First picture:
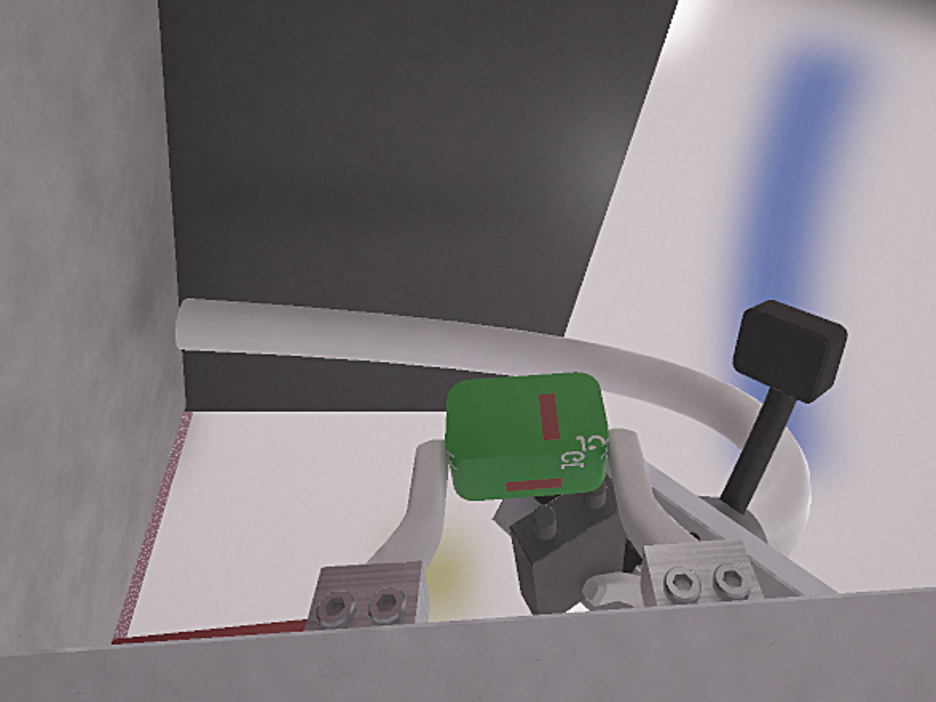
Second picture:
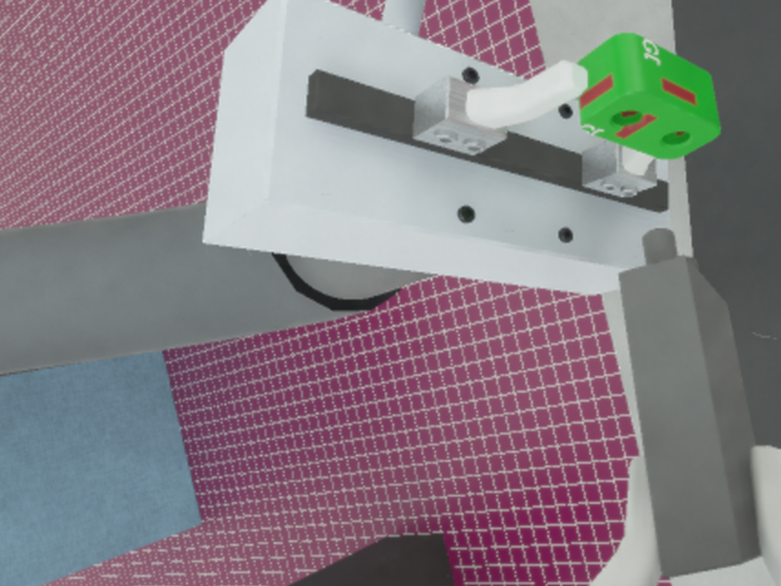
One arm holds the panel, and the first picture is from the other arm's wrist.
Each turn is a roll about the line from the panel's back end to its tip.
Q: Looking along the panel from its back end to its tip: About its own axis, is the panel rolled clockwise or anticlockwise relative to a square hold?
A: Anticlockwise

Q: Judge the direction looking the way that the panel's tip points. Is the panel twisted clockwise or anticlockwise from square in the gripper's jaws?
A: Anticlockwise

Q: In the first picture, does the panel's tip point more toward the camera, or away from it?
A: Toward
